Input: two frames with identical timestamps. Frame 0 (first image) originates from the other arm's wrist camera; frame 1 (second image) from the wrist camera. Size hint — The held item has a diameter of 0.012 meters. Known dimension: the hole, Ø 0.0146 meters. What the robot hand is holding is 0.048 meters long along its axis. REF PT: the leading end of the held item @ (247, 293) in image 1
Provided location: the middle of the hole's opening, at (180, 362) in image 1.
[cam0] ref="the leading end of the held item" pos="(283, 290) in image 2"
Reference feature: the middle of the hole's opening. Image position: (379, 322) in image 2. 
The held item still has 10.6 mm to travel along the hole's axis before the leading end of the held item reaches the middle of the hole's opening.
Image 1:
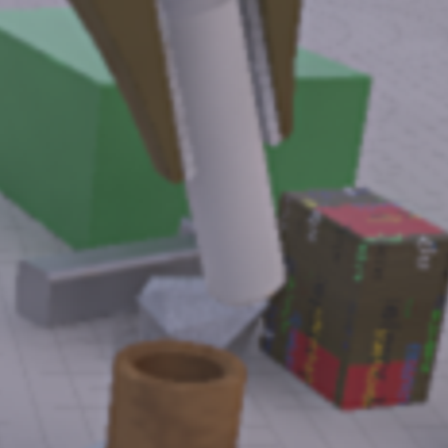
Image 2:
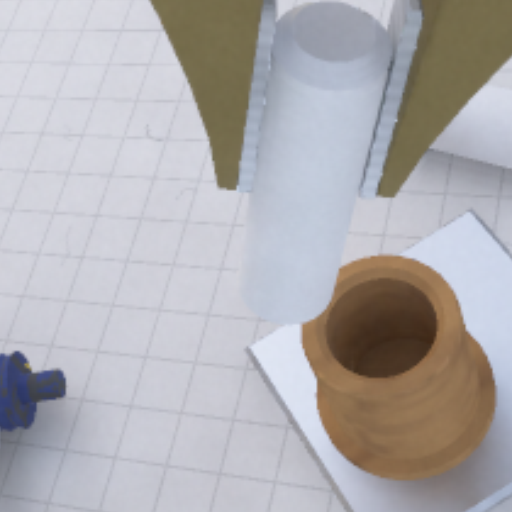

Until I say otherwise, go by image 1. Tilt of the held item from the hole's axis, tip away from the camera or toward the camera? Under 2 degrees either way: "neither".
Away

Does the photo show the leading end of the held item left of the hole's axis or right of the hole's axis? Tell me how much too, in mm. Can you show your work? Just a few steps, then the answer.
Tip at (247, 293), hole at (180, 362)
Gap along the axis ≈ 10.6 mm
Pushed straight in, it lands at (239, 358)
Its miss has a component of 57.7 px right
Scale that way ≈ 6.42 px/mm
Offset = 57.7 / 6.42 = 9.0 mm
=> Right, 9.0 mm

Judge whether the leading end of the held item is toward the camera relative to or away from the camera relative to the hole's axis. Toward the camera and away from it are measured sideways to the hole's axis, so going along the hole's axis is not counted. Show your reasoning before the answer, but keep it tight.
Image 1: tip at (247, 293), hole at (180, 362)
Image 2: tip at (283, 290), hole at (379, 322)
Let g be the gap along the axis, d the offset away from image 1's camera, and s the offset to the right in image 1
s ≈ 9.0 mm
In image 1 it looks 11.5 mm out along the axis: 0.93 g + 0.36 d - 0.01 s = 11.5
In image 2 it looks 7.5 mm out along the axis: 0.5 g - 0.64 d + 0.58 s = 7.5
Solving: g = 10.6 mm, d = 4.7 mm
=> Away
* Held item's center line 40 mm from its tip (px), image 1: (200, 41)
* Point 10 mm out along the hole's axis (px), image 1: (187, 301)
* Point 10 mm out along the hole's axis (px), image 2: (364, 283)
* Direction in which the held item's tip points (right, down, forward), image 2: [-0.03, 0.63, 0.78]
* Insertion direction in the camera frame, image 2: [0.30, 0.60, 0.74]
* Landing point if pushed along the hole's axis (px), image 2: (302, 331)

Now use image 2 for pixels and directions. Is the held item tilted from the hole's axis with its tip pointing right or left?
Left
